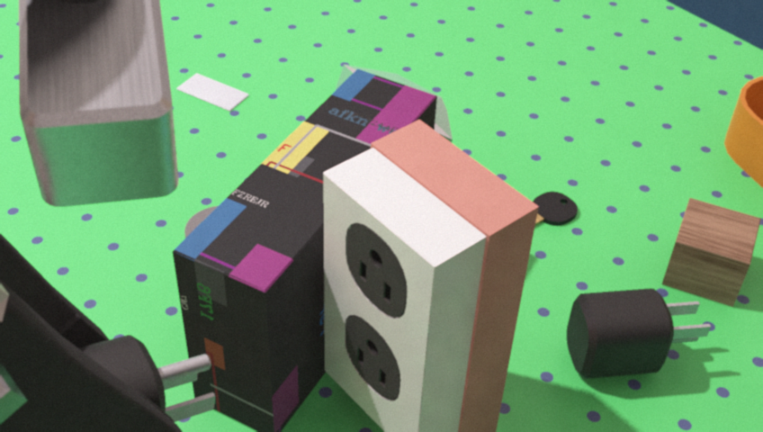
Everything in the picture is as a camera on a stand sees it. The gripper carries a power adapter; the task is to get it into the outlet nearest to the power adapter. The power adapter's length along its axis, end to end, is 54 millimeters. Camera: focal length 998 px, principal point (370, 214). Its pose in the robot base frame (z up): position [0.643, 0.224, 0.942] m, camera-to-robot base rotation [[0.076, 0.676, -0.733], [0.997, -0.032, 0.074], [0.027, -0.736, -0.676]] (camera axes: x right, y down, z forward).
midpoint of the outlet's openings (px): (375, 271)
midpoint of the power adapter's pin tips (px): (206, 374)
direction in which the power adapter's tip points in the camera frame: [0.85, -0.20, 0.50]
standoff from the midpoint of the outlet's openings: 65.8 mm
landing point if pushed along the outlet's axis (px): (374, 278)
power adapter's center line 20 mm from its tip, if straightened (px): (148, 408)

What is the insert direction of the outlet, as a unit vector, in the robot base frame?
[-0.57, 0.82, 0.00]

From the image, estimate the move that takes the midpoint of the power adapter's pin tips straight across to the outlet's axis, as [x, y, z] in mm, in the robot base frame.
[0.4, 0.3, 3.8]

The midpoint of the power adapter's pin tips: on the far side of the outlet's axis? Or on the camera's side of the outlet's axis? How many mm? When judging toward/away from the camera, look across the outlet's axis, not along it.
far side, 3.3 mm

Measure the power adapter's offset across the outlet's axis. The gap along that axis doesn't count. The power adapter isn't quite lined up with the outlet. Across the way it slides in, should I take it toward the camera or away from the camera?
toward

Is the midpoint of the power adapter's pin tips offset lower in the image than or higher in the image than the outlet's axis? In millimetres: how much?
lower, 1.8 mm
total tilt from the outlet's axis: 13.0°
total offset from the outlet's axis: 3.8 mm
